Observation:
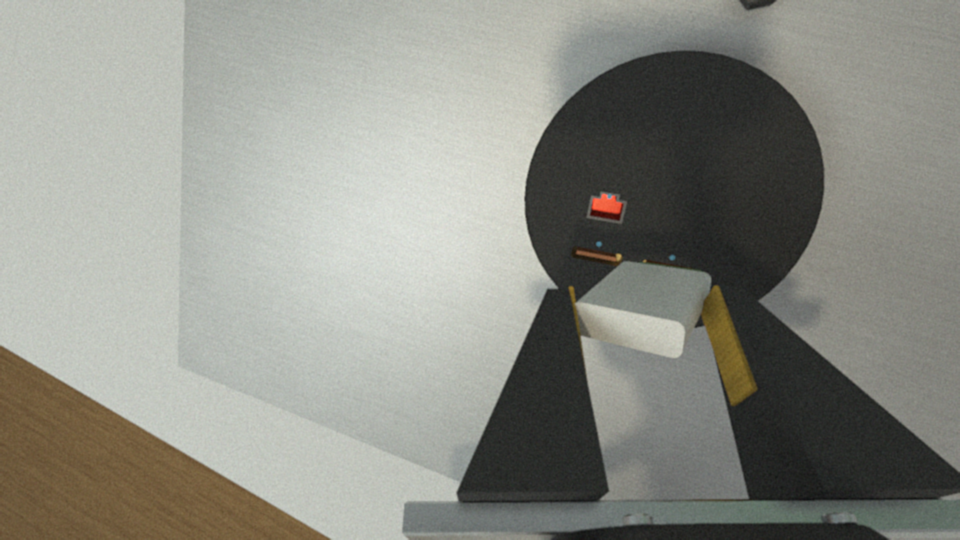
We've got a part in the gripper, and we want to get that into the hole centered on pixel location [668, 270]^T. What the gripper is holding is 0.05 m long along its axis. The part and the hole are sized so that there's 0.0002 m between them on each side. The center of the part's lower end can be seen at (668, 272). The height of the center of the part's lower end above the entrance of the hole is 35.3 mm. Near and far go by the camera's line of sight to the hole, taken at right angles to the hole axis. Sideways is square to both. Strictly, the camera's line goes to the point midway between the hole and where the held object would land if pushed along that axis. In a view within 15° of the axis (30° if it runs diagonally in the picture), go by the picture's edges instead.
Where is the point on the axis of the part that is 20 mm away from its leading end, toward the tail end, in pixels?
(654, 291)

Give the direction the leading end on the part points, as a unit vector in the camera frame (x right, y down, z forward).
[0.55, -0.27, 0.79]

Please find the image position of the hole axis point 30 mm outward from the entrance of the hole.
(680, 294)

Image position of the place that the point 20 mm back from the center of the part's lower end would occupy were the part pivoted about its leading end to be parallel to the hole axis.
(678, 291)

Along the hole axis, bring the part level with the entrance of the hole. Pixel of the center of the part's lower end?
(657, 247)

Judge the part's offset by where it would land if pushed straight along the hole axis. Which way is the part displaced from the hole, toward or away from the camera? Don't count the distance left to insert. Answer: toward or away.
toward

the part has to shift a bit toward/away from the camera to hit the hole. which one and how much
away, 10.5 mm

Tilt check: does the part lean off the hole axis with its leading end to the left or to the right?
right

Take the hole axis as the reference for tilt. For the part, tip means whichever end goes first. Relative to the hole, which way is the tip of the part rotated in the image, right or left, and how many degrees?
Right, 17 degrees

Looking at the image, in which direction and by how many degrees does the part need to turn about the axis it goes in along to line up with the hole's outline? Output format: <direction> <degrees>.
clockwise 8

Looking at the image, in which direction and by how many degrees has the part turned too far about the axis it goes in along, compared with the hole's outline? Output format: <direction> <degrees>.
counterclockwise 8
